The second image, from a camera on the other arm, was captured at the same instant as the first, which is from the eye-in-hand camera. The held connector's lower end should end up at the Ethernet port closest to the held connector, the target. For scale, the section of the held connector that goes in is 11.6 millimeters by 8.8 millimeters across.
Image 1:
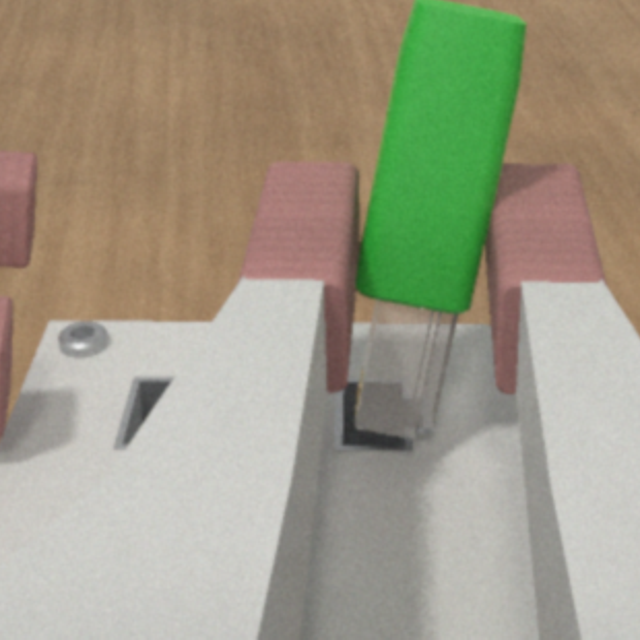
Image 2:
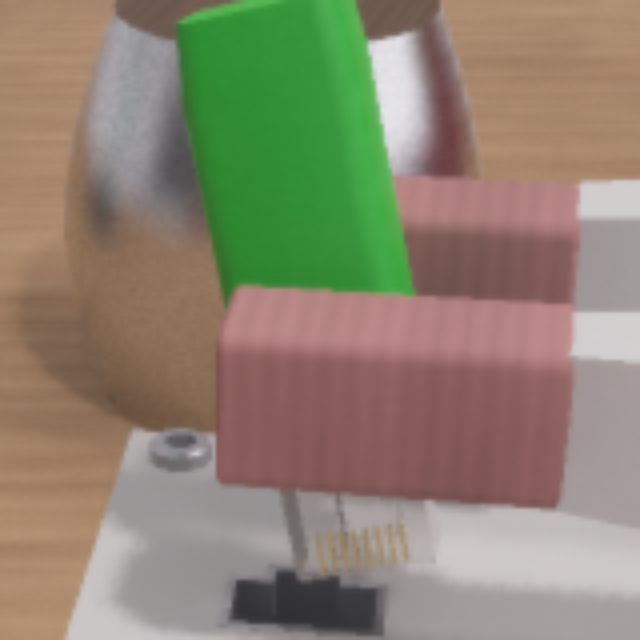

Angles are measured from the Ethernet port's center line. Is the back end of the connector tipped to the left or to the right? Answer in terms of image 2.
left

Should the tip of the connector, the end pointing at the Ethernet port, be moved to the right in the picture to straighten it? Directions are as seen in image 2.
No

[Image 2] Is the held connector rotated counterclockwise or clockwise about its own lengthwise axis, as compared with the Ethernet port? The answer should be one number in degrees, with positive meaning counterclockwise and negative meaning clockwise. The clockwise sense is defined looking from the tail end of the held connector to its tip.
-2.6

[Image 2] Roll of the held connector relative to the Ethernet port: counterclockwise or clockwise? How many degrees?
Clockwise, 2.6°

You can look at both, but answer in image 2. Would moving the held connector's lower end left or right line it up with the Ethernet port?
Left

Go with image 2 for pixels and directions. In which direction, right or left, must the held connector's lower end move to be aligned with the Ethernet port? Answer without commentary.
Left

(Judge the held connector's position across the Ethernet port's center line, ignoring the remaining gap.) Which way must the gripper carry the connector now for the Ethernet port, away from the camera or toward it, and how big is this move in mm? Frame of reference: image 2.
Toward the camera, 1.0 mm.

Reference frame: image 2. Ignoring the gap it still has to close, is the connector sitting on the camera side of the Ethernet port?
No

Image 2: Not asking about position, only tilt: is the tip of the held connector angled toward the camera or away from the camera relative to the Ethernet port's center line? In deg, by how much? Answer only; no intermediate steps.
Toward, 10.8°

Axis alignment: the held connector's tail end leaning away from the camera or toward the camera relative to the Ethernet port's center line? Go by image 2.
Away
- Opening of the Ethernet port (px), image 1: (373, 413)
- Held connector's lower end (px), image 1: (384, 413)
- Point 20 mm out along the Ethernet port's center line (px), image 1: (377, 266)
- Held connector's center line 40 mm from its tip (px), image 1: (457, 69)
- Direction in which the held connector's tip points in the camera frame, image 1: [-0.20, 0.96, 0.18]
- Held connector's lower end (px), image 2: (371, 560)
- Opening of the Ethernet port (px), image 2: (303, 605)
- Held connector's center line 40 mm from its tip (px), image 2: (278, 85)
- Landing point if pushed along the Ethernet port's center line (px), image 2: (368, 602)
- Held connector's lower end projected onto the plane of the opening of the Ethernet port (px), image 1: (384, 442)

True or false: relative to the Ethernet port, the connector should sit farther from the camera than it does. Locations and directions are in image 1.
True
